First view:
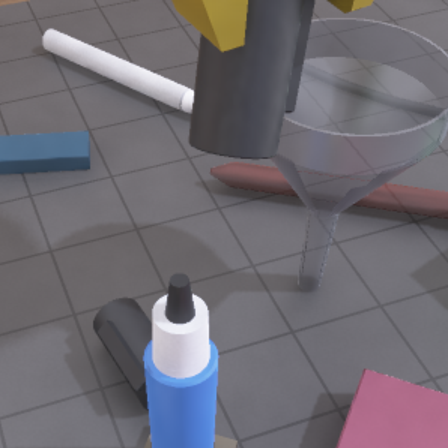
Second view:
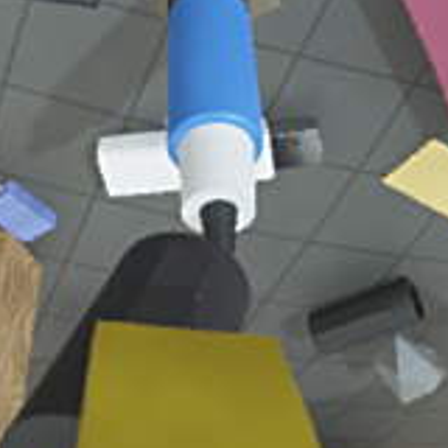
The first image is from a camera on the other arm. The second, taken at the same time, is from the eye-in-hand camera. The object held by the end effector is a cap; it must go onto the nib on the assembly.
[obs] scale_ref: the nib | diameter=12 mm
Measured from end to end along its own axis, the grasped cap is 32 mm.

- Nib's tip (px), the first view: (179, 280)
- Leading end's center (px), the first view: (232, 148)
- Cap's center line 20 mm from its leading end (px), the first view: (251, 17)
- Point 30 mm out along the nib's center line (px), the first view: (176, 134)
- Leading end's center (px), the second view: (182, 289)
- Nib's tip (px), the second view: (220, 258)
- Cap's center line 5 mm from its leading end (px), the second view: (171, 313)
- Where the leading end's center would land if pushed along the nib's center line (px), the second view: (182, 181)
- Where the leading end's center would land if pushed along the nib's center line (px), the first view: (228, 225)

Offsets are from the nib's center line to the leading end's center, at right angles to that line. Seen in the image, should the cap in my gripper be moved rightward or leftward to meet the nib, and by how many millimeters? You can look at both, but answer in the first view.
Leftward, 9 mm

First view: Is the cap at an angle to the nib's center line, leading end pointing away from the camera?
No

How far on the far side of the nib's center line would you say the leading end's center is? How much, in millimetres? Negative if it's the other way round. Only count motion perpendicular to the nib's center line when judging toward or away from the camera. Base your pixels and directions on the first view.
15

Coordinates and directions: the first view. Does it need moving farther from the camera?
No.
